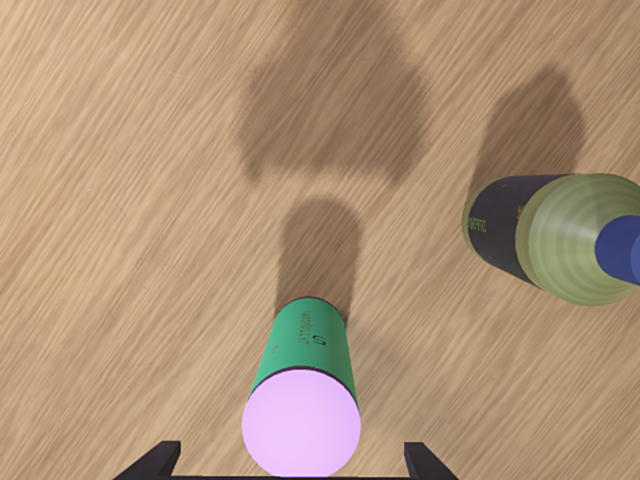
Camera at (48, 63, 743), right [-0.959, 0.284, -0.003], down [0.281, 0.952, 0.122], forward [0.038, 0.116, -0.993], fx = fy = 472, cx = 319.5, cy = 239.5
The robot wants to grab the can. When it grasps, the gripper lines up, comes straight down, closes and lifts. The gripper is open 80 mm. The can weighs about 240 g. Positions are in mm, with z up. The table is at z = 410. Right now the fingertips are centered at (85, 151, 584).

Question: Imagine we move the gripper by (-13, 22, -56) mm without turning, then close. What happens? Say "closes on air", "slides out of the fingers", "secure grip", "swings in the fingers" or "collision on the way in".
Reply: collision on the way in
